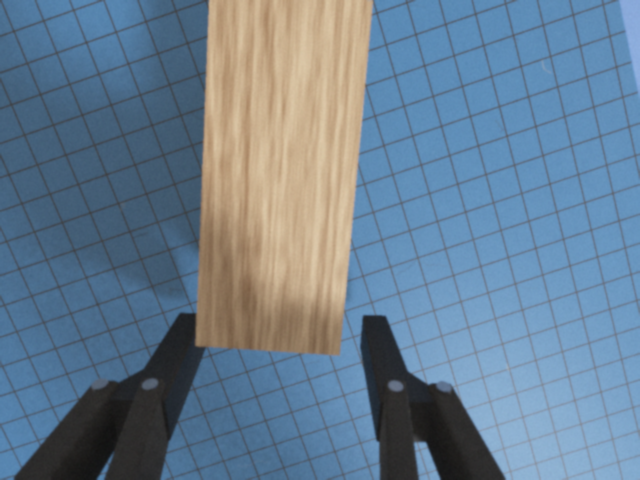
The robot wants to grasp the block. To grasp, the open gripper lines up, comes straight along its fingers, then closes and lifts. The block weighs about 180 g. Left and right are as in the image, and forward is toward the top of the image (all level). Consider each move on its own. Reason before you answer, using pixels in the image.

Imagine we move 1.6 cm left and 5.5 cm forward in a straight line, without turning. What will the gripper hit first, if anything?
Path of the gripper's tip: [283, 331] to [240, 200]
Height above the table: 2.3 cm to 2.3 cm
After 3.4 cm, a finger hits the block at [339, 237].
Answer: The block

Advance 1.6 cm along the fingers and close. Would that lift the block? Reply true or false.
Open fingertips: [213, 309] and [357, 311]
Their height above the table: 0.8 cm
Way in: clear.
The fingers overlap it by 1.8 cm from their tips.
Width at the pads: 4.5 cm
Once gripped, the pads press on it head-on.
Weight: about 180 g
Center of mass: [285, 182]
The pads can hold that.
Answer: true

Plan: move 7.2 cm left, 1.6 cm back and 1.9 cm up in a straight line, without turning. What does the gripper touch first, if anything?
Path of the gripper's tip: [283, 331] to [88, 392]
Height above the table: 2.3 cm to 4.2 cm
Nothing is in the way.
Answer: Nothing

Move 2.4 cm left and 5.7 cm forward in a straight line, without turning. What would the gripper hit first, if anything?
Path of the gripper's tip: [283, 331] to [220, 193]
Height above the table: 2.3 cm to 2.3 cm
After 2.7 cm, a finger hits the block at [338, 258].
Answer: The block

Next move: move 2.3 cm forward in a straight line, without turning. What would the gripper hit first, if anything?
Path of the gripper's tip: [283, 331] to [282, 278]
Height above the table: 2.3 cm to 2.3 cm
Nothing is in the way.
Answer: Nothing

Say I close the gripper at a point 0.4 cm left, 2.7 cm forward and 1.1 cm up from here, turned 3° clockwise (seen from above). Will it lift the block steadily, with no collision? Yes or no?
Open fingertips: [183, 268] and [354, 281]
Their height above the table: 3.4 cm
Way in: clear.
The fingers overlap it by 3.2 cm from their tips.
Width at the pads: 4.5 cm
Once gripped, the pads press on it head-on.
Weight: about 180 g
Center of mass: [285, 182]
The pads can hold that.
Answer: Yes
